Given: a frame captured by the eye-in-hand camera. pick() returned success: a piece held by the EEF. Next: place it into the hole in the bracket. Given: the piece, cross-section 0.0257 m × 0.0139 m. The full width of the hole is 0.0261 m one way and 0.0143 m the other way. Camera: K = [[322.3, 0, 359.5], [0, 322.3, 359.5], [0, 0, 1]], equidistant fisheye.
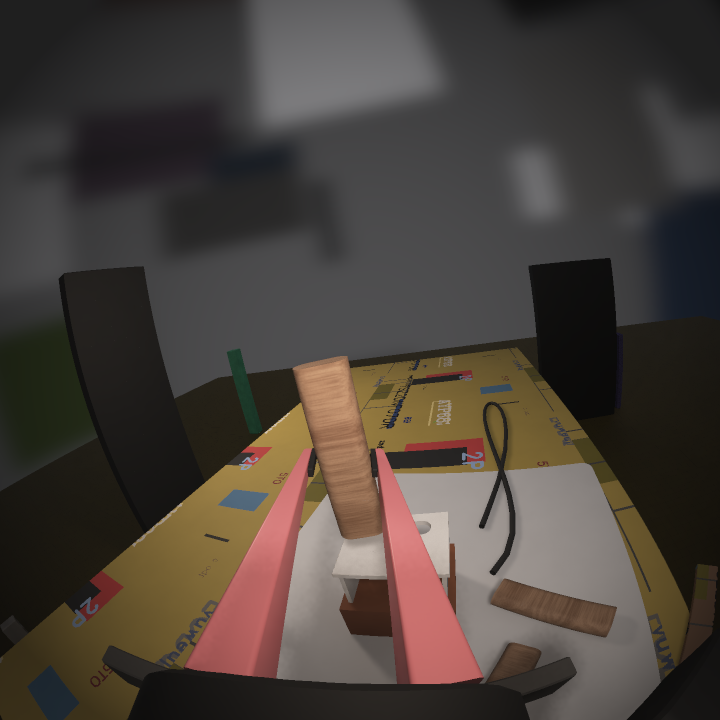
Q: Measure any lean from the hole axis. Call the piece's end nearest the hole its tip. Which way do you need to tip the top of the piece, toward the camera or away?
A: toward
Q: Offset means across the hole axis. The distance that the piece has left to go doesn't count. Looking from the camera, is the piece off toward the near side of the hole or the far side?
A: Near side
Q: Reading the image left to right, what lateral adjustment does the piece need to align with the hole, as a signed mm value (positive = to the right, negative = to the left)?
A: +30 mm
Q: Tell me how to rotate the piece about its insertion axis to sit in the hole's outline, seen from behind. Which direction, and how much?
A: Clockwise, 13 degrees
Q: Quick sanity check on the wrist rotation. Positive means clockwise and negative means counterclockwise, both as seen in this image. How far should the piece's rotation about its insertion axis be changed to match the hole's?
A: 13°
